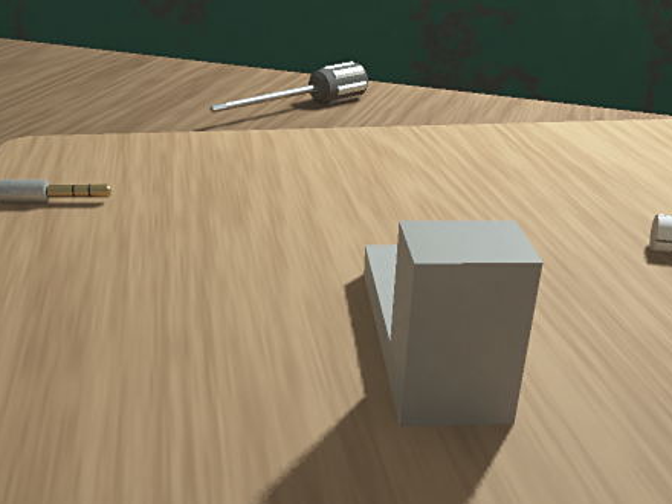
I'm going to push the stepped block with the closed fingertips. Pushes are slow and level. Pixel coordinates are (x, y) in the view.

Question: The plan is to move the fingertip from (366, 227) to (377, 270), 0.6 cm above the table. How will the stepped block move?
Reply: It slides along with almost no turn.
